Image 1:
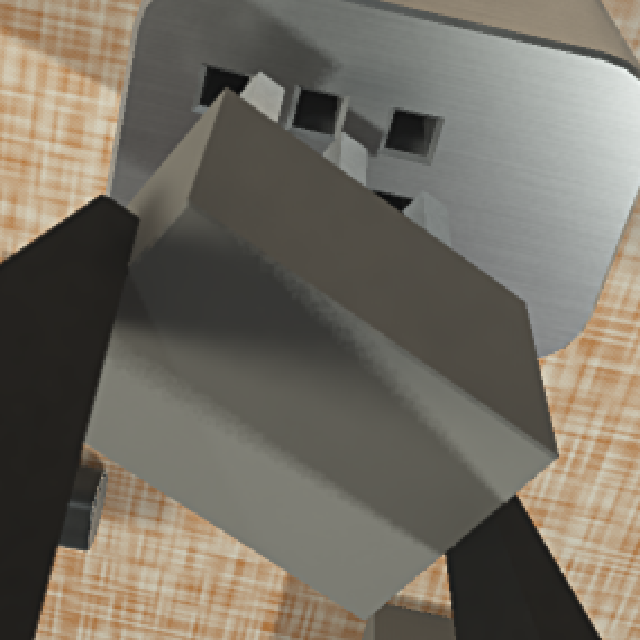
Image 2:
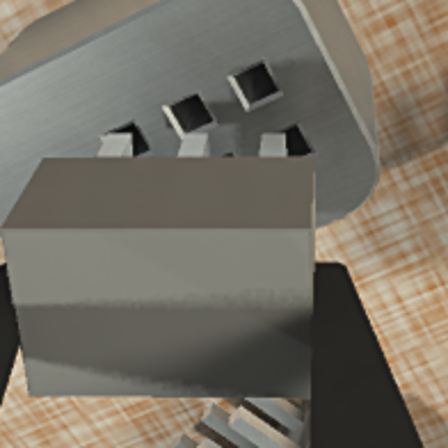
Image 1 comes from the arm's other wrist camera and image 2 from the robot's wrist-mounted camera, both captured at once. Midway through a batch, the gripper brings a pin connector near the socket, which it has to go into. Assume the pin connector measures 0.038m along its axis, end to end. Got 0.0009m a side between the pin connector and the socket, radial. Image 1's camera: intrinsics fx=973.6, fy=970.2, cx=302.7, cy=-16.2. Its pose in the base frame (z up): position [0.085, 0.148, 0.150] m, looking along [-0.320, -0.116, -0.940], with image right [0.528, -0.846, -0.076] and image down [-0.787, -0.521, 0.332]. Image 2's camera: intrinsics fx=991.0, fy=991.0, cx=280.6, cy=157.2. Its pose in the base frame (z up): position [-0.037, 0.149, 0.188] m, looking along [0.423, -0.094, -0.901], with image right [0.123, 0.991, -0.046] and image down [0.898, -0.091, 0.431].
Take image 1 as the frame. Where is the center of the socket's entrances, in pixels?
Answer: (306, 155)

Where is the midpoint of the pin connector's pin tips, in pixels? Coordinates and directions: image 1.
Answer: (313, 185)

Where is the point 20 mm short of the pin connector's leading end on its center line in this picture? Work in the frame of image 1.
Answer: (300, 291)

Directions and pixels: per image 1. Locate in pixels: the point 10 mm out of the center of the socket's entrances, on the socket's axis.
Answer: (300, 198)

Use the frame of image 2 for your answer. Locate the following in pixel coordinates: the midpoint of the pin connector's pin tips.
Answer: (199, 178)

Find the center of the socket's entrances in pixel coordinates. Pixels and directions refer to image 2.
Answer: (208, 145)

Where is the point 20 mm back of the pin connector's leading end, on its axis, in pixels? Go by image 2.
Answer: (182, 243)

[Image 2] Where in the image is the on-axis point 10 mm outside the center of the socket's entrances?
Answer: (201, 172)

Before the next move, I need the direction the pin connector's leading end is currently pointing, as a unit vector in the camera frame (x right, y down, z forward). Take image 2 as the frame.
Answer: [0.05, -0.43, 0.90]

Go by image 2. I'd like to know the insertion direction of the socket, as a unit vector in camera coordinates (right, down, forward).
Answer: [0.05, -0.43, 0.90]

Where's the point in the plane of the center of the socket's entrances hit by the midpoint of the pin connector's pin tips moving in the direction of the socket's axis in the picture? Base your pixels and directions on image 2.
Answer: (205, 155)

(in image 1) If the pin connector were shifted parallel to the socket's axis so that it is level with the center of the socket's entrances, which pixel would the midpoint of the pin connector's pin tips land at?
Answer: (318, 149)

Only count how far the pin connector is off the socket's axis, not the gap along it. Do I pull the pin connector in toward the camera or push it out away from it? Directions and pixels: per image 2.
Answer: Pull it in toward the camera, 1.8 mm.

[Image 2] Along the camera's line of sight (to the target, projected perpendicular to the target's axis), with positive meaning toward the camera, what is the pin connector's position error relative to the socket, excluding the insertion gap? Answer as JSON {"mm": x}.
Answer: {"mm": -1.8}

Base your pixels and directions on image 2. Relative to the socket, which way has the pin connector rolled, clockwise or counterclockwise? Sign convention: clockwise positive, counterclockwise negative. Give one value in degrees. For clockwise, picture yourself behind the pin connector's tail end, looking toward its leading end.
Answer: 25

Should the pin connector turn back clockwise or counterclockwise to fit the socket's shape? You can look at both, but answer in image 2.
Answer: counterclockwise

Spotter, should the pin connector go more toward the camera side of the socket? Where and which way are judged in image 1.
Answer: No
